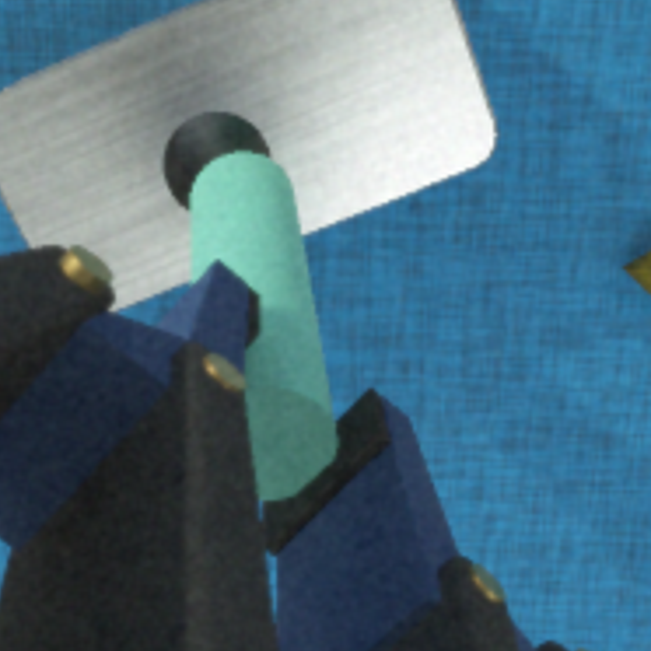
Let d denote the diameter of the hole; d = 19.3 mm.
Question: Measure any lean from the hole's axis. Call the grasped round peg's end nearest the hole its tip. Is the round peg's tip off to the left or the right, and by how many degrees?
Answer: The left, 3°
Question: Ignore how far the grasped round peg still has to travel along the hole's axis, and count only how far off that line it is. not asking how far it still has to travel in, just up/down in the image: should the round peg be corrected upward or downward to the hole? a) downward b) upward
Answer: b
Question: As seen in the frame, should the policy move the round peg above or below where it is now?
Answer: Above
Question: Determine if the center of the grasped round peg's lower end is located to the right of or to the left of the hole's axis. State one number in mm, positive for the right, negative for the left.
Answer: 4.5
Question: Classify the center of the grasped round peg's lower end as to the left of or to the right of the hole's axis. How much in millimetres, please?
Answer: 4.5 mm right
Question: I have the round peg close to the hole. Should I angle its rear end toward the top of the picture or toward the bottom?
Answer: Top
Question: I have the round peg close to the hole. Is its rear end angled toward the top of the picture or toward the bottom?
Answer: Bottom
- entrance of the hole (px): (217, 166)
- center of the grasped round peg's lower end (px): (242, 200)
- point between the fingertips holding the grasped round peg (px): (262, 397)
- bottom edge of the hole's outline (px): (218, 220)
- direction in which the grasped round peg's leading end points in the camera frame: [-0.06, -0.57, 0.82]
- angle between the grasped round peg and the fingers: 14 degrees
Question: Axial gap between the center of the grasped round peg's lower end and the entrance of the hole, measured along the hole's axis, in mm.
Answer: Unclear when looking along the axis: roughly 0 to 20 mm. A look from the side would help.
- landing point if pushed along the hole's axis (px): (243, 197)
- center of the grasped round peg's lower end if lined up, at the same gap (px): (217, 169)
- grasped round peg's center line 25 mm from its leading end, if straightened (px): (239, 237)
